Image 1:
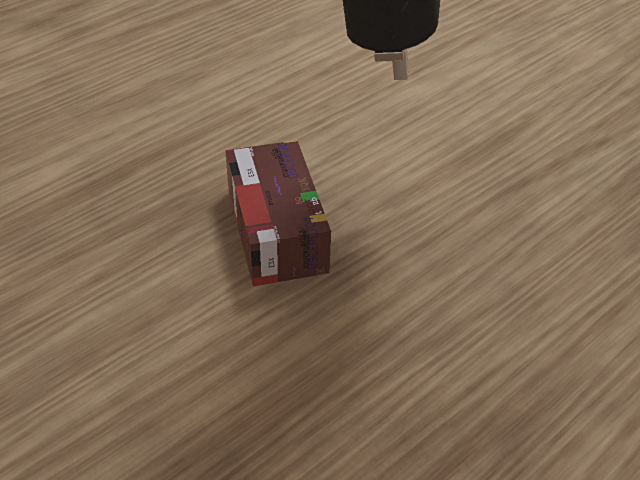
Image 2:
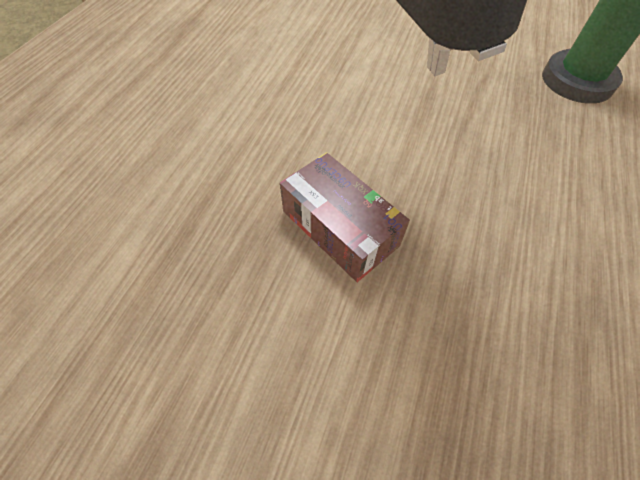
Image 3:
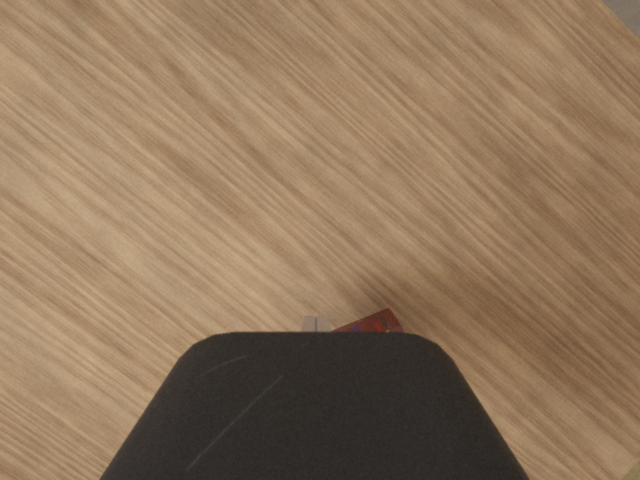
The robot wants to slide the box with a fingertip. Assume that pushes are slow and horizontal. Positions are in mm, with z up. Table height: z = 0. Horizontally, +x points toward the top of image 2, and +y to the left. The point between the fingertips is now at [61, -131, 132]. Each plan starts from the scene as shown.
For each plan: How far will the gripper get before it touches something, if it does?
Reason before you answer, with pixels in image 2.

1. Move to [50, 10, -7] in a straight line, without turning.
Path of the gripper's tip: [436, 69] to [269, 193]
Height above the table: 132 mm to -7 mm
After 124 mm, a finger hits the box at [315, 159].
Answer: About 124 mm

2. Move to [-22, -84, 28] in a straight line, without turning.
Path of the gripper's tip: [436, 69] to [365, 233]
Height above the table: 132 mm to 28 mm
After 119 mm, a finger hits the box at [372, 217].
Answer: About 119 mm

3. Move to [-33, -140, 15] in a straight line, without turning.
Path of the gripper's tip: [436, 69] to [427, 252]
Height above the table: 132 mm to 15 mm
Nothing is in the way.
Answer: All the way

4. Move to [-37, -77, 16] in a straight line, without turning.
Path of the gripper's tip: [436, 69] to [357, 255]
Height above the table: 132 mm to 16 mm
After 121 mm, a finger hits the box at [372, 221].
Answer: About 121 mm
